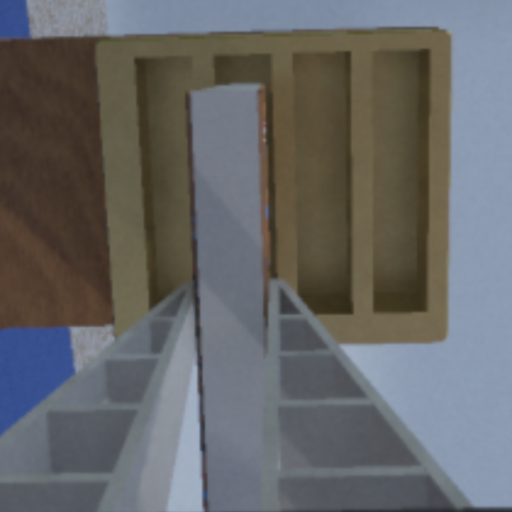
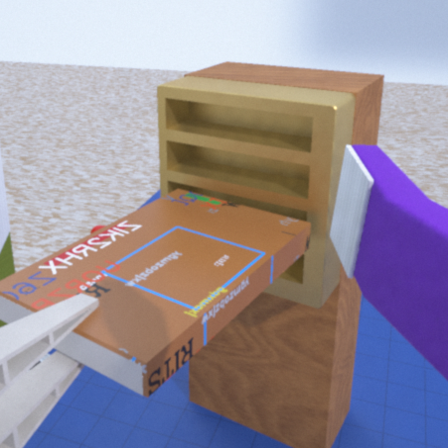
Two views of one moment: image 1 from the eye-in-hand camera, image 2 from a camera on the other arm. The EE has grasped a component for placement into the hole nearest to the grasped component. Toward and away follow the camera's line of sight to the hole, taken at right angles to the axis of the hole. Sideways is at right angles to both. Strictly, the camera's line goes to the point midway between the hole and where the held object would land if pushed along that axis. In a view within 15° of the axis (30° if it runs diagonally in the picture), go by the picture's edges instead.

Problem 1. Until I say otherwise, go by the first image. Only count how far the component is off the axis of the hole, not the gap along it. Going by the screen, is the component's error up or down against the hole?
The error is down on the screen.

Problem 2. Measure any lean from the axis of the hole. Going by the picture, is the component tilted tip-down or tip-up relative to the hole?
tip-down
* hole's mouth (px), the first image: (246, 189)
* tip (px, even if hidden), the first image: (246, 213)
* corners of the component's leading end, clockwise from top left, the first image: (223, 86), (261, 85), (268, 334), (232, 335)
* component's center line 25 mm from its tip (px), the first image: (244, 226)
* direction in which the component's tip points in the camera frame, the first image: [0.00, -0.17, 0.98]
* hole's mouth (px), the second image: (232, 209)
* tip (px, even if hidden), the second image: (240, 215)
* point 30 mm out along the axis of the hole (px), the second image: (202, 232)
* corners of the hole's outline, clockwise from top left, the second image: (167, 180), (307, 211), (305, 243), (168, 208)
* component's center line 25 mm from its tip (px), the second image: (213, 234)
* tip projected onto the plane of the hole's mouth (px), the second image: (243, 213)
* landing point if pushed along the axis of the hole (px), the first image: (246, 211)

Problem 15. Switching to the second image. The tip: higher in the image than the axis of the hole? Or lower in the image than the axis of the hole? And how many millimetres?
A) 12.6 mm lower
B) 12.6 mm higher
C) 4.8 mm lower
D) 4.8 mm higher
C

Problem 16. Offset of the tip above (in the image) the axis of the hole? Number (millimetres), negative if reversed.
-4.8

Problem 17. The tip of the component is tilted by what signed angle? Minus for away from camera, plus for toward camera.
+2°

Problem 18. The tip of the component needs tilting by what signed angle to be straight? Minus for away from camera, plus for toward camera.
-2°

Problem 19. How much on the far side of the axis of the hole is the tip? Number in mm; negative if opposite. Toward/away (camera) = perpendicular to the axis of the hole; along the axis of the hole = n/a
-4.4
